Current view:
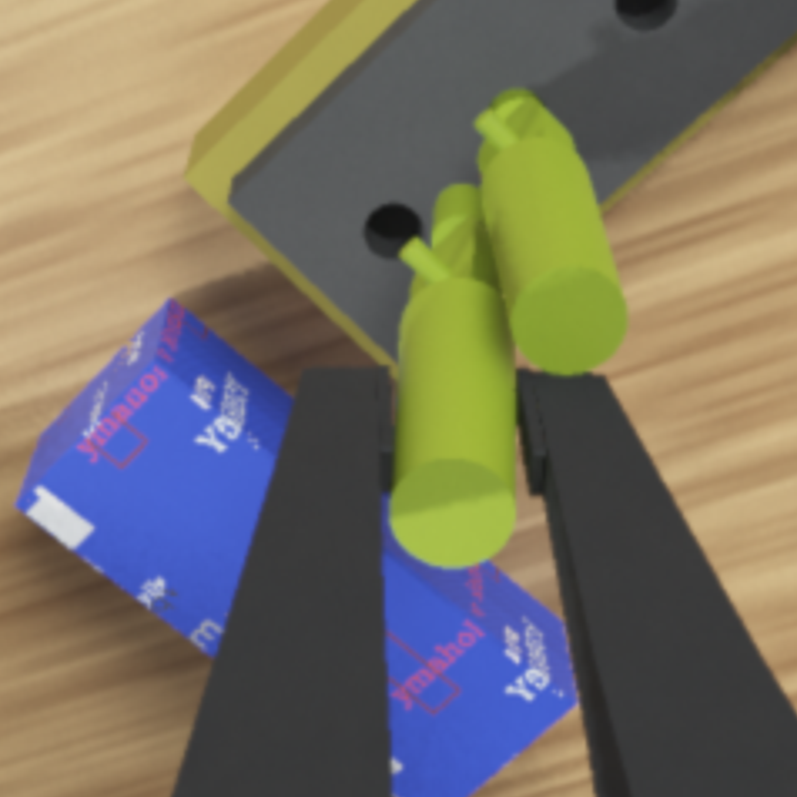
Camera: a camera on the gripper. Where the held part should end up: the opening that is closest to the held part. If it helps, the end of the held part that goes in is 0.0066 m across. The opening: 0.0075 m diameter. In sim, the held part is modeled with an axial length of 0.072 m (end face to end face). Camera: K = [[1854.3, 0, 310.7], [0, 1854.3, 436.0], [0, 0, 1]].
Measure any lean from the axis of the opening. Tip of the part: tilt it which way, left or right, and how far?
4° to the left
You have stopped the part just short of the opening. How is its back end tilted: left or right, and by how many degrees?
Left, 4°
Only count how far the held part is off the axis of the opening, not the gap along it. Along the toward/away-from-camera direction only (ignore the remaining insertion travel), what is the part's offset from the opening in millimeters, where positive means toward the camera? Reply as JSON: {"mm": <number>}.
{"mm": 6}
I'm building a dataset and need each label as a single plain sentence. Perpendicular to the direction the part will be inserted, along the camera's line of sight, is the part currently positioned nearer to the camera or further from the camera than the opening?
It is positioned nearer to the camera.
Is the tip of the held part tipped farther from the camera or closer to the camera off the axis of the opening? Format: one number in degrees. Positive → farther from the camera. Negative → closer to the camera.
-1
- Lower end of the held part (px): [462, 209]
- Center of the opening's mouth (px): [393, 231]
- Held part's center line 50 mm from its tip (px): [456, 396]
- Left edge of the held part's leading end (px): [434, 211]
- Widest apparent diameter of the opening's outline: 61 px
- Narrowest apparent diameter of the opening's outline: 57 px
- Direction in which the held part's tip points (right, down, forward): [0.08, -0.46, 0.88]
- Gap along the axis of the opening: 11 mm
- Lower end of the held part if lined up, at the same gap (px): [395, 261]
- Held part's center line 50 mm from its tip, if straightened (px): [488, 384]
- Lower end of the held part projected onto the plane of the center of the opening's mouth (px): [458, 181]
